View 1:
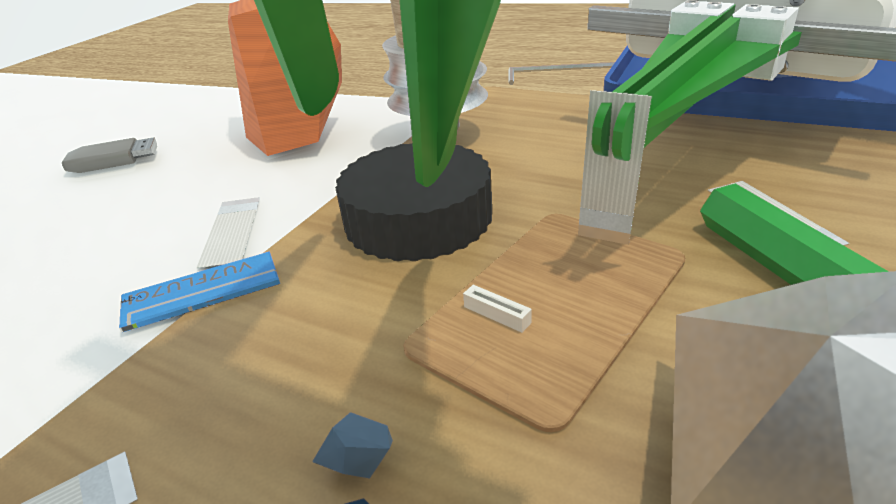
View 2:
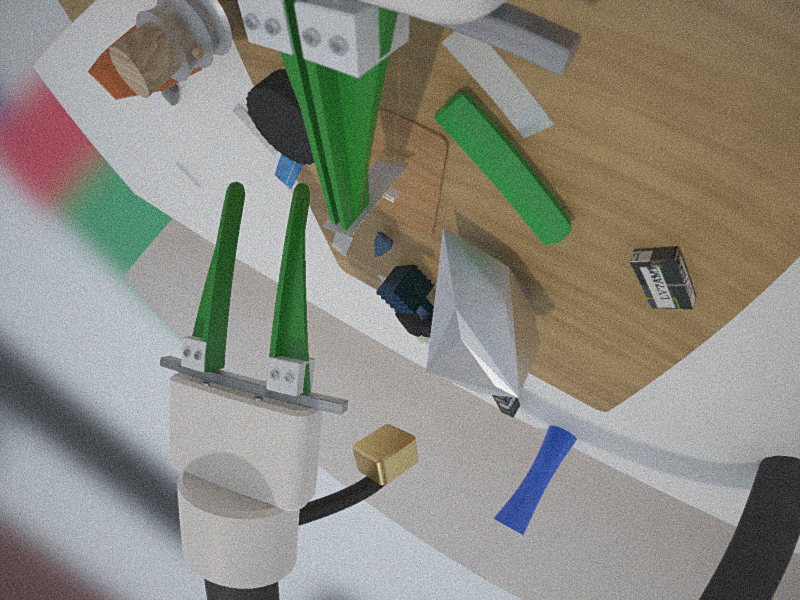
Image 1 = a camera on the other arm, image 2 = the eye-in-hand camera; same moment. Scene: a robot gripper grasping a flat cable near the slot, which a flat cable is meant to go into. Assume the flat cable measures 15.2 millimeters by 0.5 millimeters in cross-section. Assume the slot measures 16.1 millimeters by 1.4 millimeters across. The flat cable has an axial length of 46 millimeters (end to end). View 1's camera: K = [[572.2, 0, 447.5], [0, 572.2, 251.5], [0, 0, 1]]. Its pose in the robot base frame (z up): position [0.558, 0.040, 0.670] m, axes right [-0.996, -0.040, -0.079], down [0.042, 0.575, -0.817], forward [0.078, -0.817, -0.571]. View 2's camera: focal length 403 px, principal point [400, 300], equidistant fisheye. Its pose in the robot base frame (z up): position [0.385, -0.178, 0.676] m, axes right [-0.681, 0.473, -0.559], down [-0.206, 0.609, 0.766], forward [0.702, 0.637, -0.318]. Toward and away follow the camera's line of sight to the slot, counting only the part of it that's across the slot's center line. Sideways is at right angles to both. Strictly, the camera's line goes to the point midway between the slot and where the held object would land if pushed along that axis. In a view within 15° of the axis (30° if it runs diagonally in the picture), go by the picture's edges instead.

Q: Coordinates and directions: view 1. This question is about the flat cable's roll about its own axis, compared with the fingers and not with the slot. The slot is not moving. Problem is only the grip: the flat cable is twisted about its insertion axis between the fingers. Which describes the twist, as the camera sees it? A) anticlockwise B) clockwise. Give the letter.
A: A
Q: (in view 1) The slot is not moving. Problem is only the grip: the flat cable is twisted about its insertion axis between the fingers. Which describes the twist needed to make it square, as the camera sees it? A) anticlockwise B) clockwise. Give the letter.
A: B
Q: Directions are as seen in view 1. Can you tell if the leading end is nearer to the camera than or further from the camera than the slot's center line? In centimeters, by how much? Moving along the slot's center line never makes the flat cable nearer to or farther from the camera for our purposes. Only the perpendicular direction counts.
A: 2.76 cm further
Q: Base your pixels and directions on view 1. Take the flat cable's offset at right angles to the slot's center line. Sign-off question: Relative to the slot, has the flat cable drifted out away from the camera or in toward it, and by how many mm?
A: Out away from the camera, 27.6 mm
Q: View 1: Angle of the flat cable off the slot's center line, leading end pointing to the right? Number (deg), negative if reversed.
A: -1.0
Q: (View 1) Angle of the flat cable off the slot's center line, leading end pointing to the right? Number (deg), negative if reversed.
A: -1.0
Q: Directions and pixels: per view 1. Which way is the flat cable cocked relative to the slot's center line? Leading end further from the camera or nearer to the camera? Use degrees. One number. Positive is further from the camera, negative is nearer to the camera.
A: 2.2
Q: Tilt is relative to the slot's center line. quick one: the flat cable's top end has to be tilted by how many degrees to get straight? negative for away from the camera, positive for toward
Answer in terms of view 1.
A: -2.2°
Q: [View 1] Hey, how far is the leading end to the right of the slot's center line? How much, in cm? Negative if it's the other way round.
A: 2.96
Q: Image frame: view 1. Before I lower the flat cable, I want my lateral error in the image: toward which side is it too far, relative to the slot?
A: The right.
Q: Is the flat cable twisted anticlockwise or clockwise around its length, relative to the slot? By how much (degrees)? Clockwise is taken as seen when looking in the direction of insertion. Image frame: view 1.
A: 13.7 degrees anticlockwise
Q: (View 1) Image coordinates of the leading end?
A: [603, 239]
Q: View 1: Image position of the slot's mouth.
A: [496, 301]
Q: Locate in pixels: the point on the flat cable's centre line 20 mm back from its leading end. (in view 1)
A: [609, 181]
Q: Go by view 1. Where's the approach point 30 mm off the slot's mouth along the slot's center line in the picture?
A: [492, 207]
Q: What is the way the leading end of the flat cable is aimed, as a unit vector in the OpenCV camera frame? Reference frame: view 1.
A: [0.07, 0.79, 0.60]
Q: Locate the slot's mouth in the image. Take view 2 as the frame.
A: [378, 192]
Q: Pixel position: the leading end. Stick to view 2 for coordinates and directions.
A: [395, 158]
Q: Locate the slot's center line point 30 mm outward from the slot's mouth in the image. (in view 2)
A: [345, 230]
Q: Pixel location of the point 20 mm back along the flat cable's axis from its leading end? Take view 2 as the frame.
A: [371, 188]
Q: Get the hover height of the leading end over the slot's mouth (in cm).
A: 0.28
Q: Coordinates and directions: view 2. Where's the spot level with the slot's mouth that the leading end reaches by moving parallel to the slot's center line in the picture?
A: [399, 155]
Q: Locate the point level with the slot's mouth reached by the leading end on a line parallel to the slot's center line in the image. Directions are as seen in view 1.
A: [602, 247]
